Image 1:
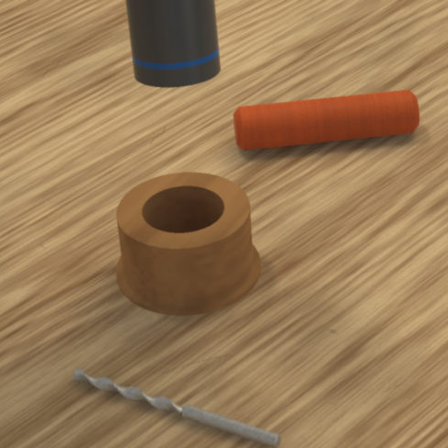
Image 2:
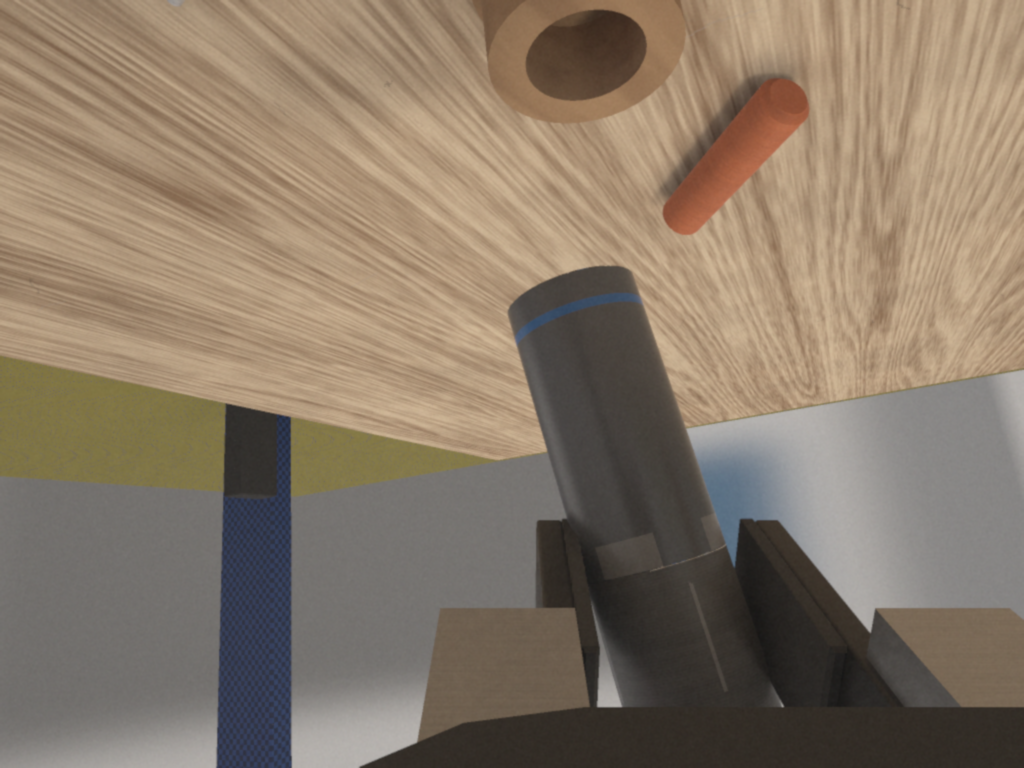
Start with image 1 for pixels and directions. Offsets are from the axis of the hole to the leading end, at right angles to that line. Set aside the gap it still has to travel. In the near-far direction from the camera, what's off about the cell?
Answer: It's too near the camera.
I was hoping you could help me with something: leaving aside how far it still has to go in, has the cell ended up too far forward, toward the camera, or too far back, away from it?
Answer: forward
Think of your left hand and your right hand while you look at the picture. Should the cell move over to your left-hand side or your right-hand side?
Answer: It should move over to the left-hand side.
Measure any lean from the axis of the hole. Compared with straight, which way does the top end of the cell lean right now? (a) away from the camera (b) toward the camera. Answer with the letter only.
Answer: a
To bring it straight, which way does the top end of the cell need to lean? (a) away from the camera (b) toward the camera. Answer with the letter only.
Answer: b
